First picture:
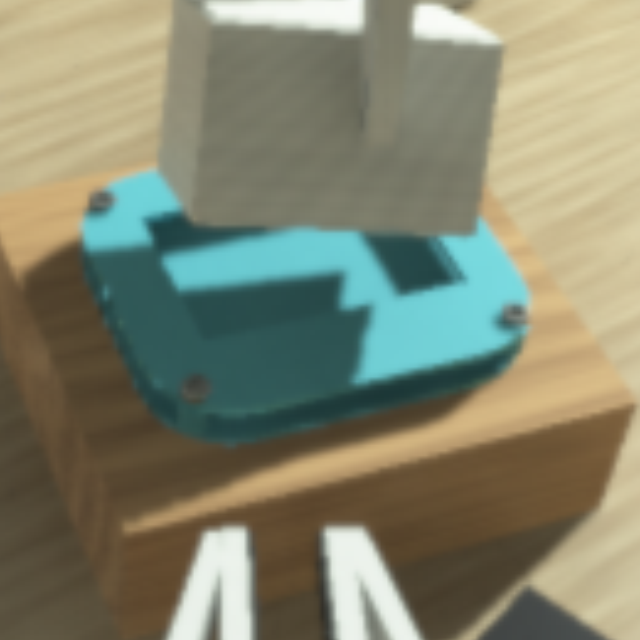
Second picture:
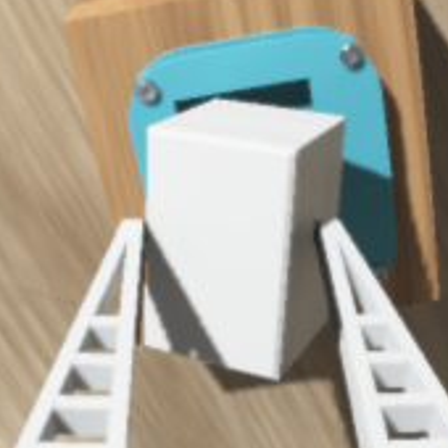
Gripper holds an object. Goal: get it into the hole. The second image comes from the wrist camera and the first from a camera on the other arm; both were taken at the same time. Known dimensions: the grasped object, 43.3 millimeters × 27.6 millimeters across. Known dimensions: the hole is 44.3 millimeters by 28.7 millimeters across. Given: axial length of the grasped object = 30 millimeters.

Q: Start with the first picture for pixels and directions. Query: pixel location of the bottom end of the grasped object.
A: [311, 206]
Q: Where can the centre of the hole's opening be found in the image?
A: [303, 248]
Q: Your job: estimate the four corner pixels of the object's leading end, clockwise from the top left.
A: [162, 177], [414, 191], [467, 237], [195, 224]
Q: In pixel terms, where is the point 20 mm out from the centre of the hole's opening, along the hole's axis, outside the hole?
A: [316, 151]
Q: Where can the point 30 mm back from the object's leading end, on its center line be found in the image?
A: [335, 12]
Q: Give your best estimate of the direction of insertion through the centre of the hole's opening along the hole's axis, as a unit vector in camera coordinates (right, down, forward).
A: [-0.06, 0.63, 0.77]
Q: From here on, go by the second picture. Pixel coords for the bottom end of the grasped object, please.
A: [274, 209]
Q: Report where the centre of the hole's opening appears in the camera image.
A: [258, 184]
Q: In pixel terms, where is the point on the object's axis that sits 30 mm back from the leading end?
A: [213, 257]
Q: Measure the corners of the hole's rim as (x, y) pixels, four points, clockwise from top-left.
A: [173, 101], [308, 77], [335, 261], [211, 281]
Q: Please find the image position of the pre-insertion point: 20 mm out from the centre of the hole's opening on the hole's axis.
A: [263, 226]
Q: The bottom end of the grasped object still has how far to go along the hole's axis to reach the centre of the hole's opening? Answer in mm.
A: 11.4 mm
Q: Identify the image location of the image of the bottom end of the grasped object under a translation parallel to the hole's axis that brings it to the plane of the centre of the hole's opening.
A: [270, 186]
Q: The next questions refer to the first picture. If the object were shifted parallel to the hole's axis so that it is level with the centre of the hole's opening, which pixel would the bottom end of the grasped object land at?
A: [304, 260]
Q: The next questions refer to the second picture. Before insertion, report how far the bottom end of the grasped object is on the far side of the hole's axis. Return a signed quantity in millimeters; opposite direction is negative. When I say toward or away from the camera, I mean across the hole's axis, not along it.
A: 0.9
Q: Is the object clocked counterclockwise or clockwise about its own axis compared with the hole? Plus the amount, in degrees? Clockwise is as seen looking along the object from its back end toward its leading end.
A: Clockwise, 11.1°
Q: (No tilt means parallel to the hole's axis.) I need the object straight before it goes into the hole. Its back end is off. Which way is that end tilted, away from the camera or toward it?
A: Toward the camera.
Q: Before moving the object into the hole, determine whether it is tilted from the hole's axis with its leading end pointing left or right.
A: Right
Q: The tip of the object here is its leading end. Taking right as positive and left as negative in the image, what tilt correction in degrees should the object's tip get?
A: -23.7°
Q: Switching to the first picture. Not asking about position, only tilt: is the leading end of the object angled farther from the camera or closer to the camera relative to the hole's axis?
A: Closer
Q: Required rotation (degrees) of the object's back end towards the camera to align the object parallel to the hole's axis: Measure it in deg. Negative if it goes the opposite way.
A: 26.4
